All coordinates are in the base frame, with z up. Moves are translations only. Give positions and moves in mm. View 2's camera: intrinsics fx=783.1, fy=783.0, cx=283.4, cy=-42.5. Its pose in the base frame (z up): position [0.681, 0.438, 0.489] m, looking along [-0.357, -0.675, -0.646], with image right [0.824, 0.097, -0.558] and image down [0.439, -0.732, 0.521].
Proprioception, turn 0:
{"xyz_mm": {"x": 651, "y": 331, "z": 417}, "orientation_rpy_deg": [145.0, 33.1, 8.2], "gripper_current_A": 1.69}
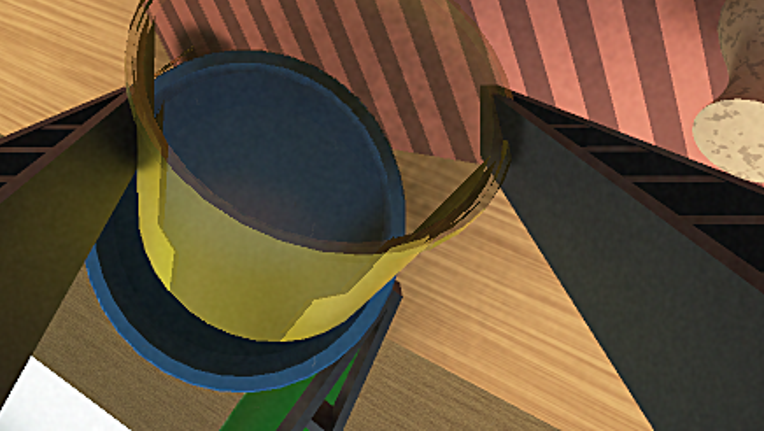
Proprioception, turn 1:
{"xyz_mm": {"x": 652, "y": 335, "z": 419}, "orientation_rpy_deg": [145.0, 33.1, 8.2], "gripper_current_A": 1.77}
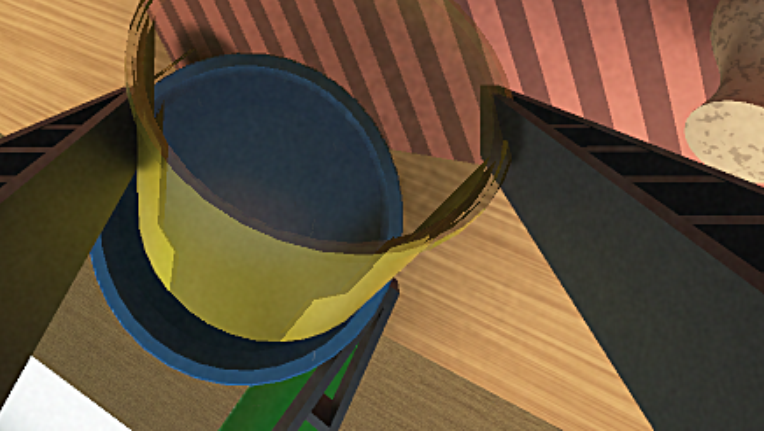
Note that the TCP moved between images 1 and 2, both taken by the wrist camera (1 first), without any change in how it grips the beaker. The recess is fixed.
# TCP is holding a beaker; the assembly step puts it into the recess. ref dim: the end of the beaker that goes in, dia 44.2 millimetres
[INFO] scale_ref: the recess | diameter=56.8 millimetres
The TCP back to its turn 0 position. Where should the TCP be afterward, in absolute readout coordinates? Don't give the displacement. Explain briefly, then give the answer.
Now at {"x": 652, "y": 335, "z": 419}
Move by {"x": -1, "y": -4, "z": -2}
x: 652 - 1 = 651
y: 335 - 4 = 331
z: 419 - 2 = 417
Answer: {"x": 651, "y": 331, "z": 417}
